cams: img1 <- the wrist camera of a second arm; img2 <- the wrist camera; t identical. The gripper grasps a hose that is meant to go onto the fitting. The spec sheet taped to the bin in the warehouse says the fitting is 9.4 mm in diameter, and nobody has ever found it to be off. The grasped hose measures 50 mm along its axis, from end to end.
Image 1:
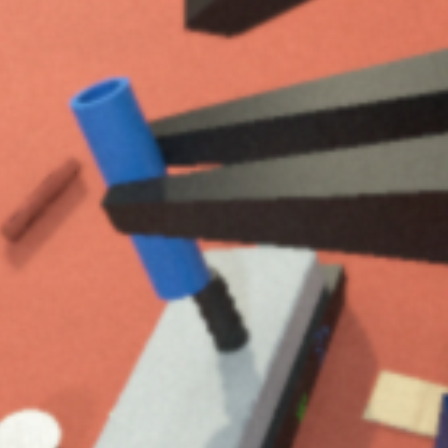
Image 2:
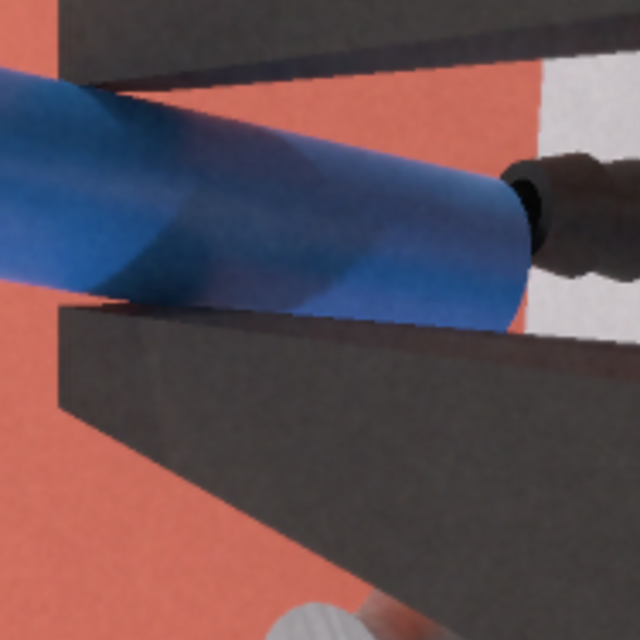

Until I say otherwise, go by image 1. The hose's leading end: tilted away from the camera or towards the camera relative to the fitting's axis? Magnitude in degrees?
6° towards

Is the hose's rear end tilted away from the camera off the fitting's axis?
Yes

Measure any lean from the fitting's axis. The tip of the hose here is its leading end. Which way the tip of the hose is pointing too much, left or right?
It points too much to the left.

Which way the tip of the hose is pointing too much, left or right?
It points too much to the left.

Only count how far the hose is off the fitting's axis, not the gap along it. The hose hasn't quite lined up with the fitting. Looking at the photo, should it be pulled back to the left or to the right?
It should be pulled back to the right.

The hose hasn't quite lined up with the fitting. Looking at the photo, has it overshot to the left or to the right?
It has overshot to the left.

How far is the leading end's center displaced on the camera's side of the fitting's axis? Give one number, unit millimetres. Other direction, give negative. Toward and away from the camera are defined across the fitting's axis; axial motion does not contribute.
2.0

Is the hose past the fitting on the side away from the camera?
No
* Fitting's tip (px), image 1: (202, 276)
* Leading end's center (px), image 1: (183, 284)
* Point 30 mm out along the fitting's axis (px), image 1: (154, 172)
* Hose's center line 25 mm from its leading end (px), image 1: (143, 192)
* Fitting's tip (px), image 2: (520, 210)
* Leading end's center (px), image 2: (475, 268)
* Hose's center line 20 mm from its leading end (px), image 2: (239, 221)
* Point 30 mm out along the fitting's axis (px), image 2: (157, 176)
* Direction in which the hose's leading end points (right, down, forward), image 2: [0.89, 0.18, 0.42]
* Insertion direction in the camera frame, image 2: [0.89, 0.08, 0.46]
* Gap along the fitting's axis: 1.7 mm
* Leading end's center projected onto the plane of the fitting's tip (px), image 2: (493, 269)
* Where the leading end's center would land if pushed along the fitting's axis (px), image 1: (186, 289)

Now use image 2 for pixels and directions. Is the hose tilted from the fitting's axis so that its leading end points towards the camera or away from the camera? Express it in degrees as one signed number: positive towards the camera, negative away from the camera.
2

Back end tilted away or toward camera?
away
